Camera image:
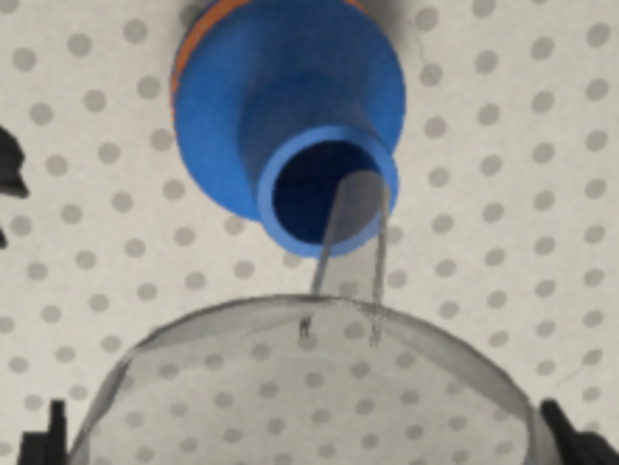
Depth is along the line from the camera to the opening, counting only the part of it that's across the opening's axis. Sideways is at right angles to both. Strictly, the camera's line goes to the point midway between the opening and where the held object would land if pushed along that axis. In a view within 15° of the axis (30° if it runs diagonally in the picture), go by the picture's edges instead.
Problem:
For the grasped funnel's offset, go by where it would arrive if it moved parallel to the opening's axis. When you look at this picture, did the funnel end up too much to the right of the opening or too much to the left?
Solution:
right

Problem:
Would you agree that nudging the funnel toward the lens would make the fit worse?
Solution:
Yes

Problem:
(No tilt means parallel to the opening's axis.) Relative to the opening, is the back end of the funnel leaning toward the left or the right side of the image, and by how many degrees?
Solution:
Toward the left side, 17 degrees

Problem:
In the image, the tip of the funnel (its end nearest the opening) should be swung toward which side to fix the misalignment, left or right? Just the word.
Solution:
left
